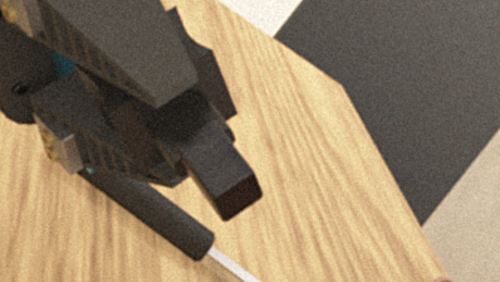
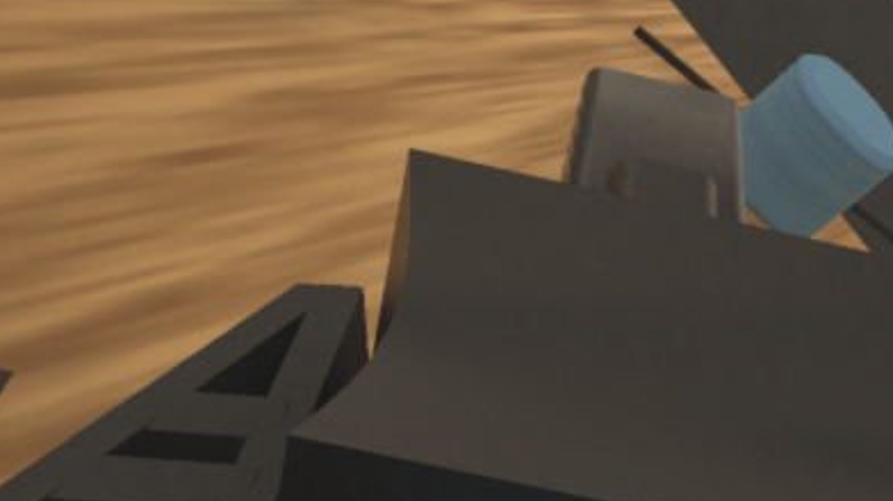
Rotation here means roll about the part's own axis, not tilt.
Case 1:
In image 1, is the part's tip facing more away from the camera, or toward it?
Toward
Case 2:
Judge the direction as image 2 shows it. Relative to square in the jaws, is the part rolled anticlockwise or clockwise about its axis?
Clockwise
